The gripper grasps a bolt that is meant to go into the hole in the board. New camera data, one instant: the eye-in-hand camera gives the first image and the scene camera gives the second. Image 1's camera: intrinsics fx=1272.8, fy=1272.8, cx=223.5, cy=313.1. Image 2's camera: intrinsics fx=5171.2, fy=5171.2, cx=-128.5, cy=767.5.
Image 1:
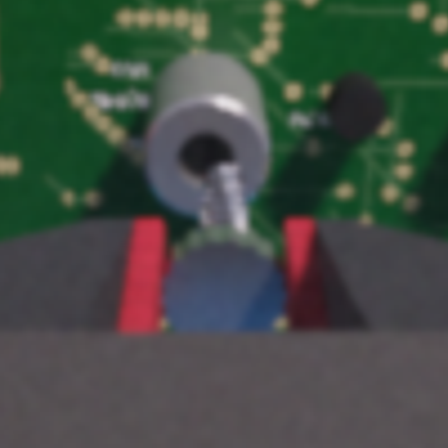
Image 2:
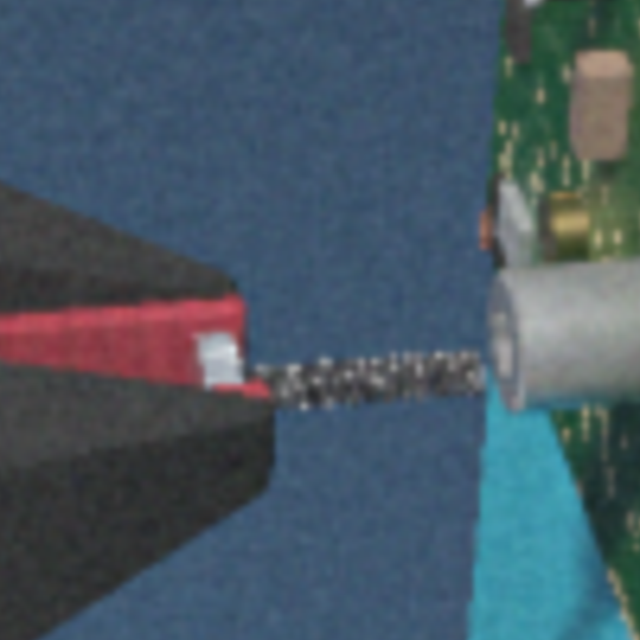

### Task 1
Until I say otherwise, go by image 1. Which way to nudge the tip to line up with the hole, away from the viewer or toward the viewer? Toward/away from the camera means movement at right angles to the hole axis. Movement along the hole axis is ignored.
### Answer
Toward
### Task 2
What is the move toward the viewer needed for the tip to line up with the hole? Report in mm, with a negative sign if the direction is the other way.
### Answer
1.6
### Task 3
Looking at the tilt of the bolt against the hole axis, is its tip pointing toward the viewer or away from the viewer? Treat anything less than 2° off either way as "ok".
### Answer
ok
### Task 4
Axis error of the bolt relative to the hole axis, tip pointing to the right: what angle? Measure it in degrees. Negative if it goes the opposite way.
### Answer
1
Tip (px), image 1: (223, 185)
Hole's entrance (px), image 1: (206, 160)
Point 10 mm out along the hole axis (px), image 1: (207, 201)
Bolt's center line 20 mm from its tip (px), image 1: (223, 280)
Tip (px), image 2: (478, 372)
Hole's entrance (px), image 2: (503, 342)
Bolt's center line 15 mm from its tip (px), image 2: (296, 387)
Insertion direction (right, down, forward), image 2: [0.99, -0.10, 0.09]
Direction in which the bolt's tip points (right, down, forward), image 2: [0.99, -0.08, 0.07]
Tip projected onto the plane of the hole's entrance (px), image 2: (506, 369)
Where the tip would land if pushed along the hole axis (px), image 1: (223, 176)
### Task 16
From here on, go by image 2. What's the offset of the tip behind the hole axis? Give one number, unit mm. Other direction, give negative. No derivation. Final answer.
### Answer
-0.3
